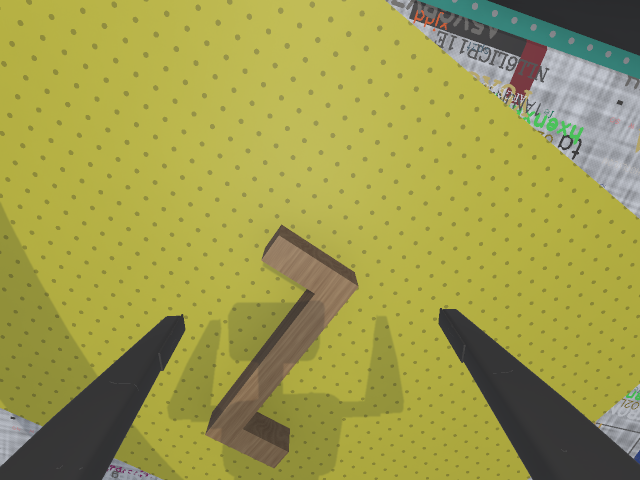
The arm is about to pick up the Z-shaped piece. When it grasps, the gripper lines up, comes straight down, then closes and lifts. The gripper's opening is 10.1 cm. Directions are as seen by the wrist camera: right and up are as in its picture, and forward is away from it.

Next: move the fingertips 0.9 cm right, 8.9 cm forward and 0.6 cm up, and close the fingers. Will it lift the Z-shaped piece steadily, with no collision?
Yes.
